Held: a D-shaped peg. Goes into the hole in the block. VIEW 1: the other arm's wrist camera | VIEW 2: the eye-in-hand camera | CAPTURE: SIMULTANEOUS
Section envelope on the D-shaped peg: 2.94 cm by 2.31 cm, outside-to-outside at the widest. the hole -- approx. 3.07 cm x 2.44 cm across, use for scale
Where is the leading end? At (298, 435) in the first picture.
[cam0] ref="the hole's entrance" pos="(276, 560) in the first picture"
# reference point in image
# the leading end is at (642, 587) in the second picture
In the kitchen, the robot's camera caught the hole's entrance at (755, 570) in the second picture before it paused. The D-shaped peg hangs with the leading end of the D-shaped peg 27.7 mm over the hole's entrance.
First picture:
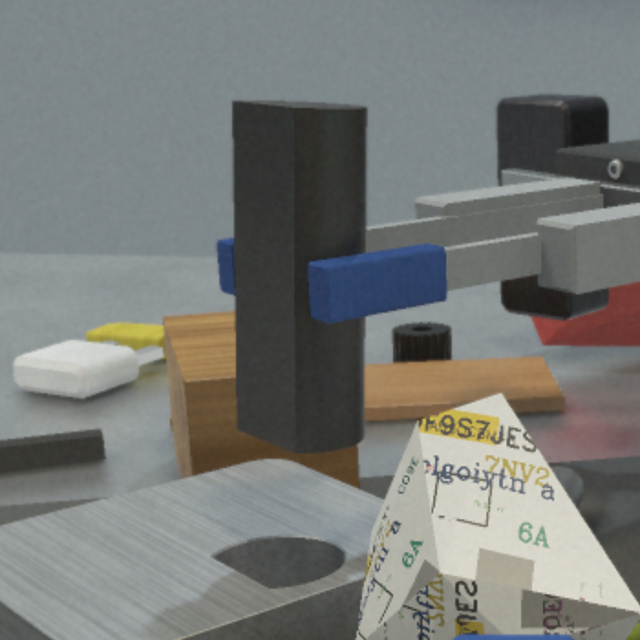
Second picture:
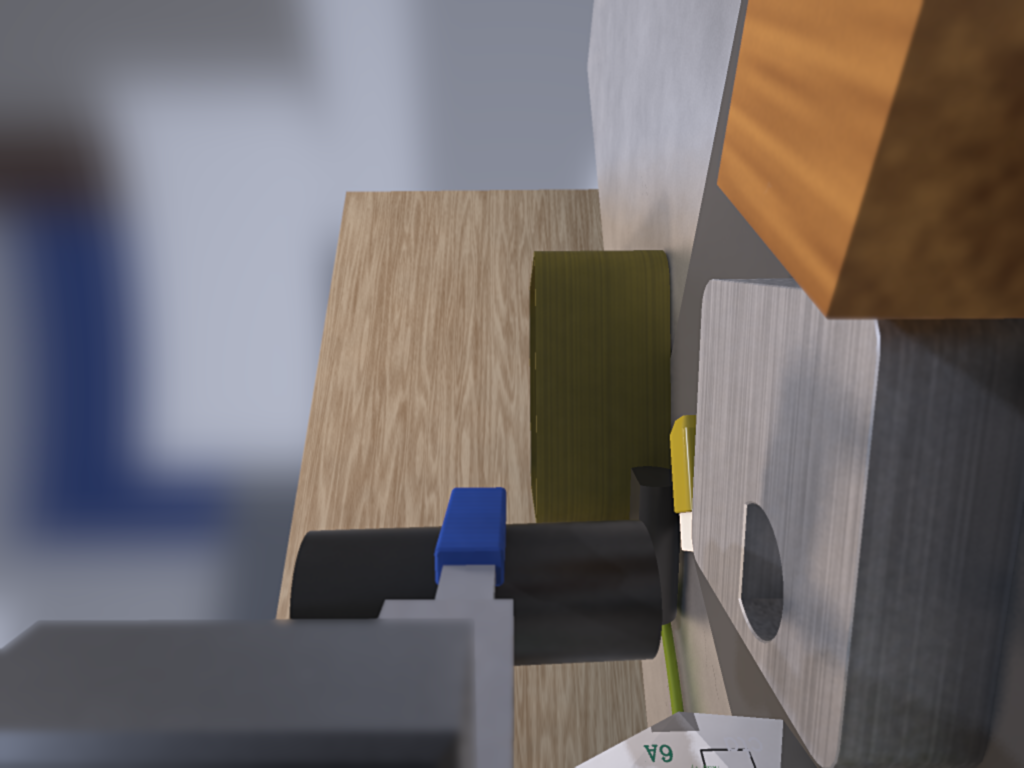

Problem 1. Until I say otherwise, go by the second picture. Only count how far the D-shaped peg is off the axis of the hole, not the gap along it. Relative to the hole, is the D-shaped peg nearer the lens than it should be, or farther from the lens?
Nearer

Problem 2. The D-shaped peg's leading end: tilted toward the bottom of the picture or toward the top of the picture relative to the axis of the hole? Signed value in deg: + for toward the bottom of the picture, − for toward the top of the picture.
-2

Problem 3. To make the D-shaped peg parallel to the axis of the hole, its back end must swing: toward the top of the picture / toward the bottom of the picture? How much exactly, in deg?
2° up
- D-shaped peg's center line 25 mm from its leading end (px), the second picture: (529, 591)
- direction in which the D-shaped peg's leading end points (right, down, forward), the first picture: [-0.05, 0.97, 0.25]
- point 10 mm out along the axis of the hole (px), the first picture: (272, 519)
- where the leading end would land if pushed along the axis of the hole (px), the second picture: (768, 586)
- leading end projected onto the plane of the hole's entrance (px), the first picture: (305, 551)

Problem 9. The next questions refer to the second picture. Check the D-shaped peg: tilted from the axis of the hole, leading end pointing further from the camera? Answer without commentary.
yes

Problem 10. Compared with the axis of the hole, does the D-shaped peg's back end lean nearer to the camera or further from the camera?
nearer
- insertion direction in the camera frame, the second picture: [1.00, -0.01, -0.01]
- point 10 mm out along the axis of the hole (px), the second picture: (712, 570)
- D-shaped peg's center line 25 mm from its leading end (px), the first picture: (297, 325)
